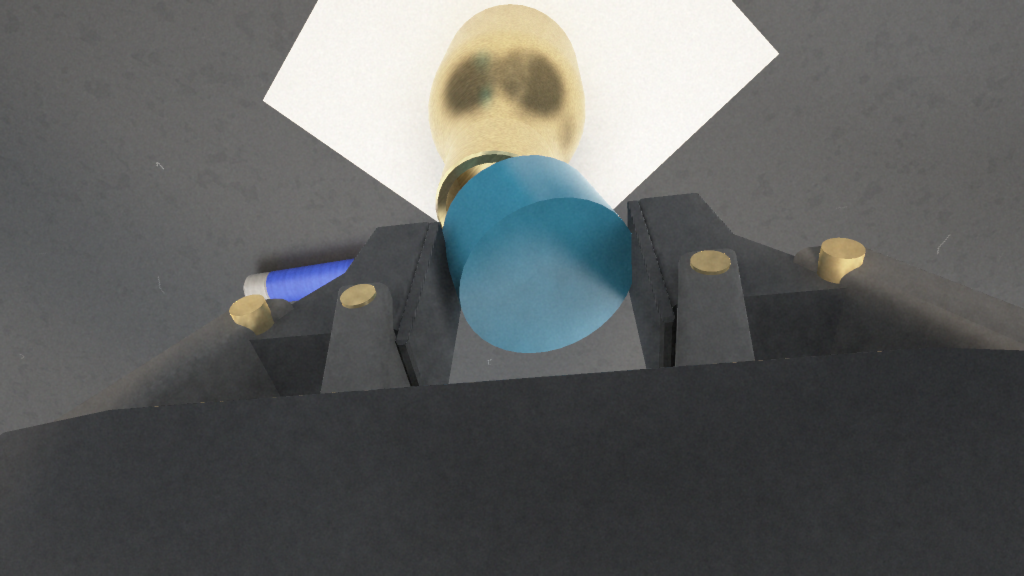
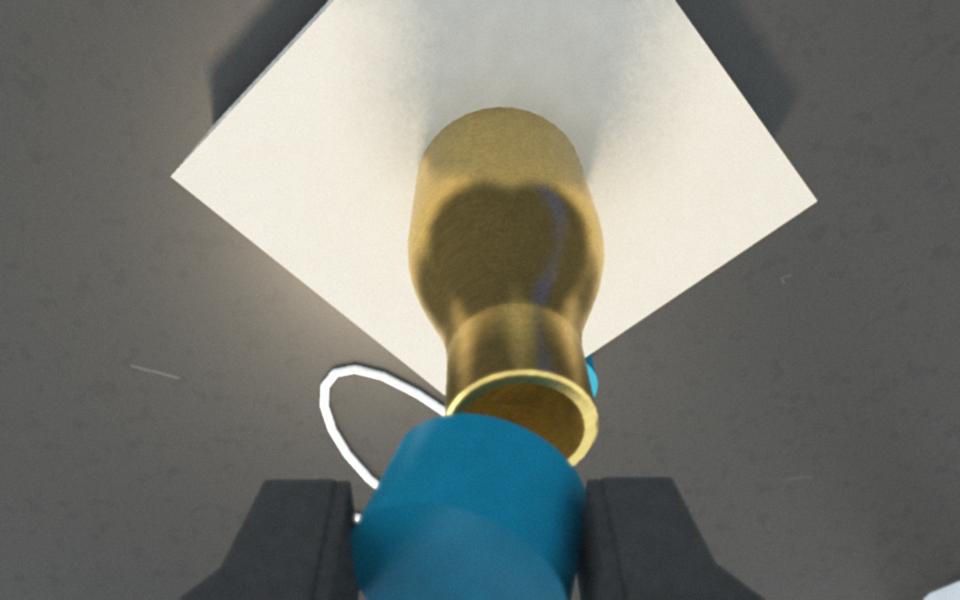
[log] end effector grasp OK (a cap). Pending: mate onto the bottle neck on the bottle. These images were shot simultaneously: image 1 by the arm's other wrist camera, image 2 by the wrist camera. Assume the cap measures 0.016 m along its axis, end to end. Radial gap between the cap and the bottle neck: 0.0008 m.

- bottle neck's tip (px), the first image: (496, 209)
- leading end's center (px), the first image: (522, 231)
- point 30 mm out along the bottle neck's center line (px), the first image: (485, 303)
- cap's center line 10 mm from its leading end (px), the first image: (538, 260)
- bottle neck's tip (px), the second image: (521, 431)
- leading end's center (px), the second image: (488, 490)
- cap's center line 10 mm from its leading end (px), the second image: (468, 545)
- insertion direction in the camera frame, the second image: [-0.02, -0.56, 0.83]
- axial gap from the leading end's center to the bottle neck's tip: 10.9 mm
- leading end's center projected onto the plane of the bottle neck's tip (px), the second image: (486, 436)
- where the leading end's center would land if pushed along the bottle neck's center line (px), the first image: (523, 202)
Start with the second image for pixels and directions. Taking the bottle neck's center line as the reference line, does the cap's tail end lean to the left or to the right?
left
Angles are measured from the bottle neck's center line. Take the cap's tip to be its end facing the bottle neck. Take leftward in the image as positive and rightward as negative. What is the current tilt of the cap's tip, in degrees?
-17°
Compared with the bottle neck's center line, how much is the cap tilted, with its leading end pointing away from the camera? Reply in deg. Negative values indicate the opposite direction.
3
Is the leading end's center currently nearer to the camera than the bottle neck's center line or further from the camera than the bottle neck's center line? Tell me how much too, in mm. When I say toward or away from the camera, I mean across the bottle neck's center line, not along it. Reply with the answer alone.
0.5 mm further
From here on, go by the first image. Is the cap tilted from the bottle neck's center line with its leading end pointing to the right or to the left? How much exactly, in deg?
17° left
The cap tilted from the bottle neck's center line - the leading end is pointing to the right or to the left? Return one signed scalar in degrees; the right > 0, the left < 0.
-17
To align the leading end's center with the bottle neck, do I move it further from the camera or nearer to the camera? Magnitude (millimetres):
2.0 mm further
